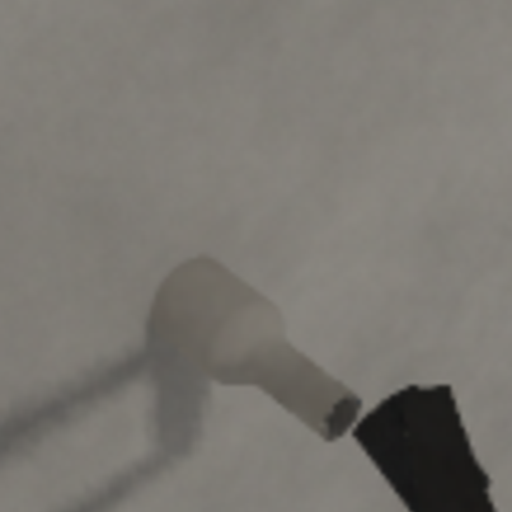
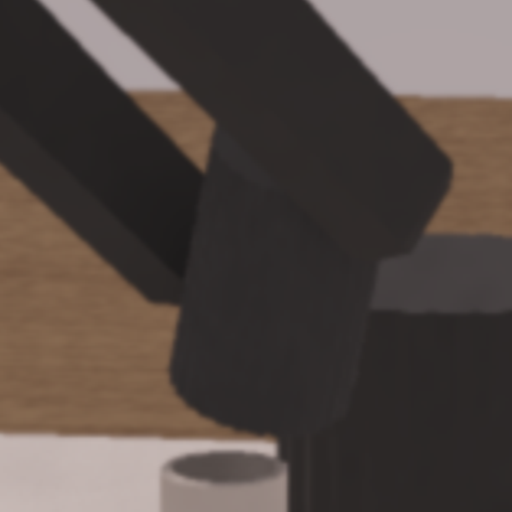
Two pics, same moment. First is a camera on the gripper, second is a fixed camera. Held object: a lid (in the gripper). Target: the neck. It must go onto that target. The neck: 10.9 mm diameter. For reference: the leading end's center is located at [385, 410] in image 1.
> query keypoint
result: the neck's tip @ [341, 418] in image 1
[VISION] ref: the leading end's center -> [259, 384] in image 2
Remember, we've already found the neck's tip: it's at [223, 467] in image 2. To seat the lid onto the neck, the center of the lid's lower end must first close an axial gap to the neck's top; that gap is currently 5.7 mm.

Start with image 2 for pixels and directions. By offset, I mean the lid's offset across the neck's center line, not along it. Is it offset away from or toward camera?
Away
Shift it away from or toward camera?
Toward
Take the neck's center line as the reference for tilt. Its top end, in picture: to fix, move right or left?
left
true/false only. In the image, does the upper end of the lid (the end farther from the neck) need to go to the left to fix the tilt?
true
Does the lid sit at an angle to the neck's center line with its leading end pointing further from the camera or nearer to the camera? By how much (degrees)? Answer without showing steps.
19 deg further
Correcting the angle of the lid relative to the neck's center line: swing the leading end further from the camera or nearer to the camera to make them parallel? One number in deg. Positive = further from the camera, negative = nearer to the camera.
-19
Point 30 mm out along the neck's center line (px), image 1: [455, 506]
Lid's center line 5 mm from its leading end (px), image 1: [400, 430]
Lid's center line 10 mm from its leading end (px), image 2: [278, 287]
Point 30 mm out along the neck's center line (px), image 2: [220, 121]
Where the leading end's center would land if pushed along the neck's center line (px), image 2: [259, 447]
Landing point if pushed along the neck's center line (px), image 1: [364, 394]
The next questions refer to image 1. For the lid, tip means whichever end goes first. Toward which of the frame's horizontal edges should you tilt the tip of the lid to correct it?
Toward the bottom edge
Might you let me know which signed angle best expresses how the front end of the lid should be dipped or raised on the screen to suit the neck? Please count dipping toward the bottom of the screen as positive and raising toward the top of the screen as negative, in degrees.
+15°
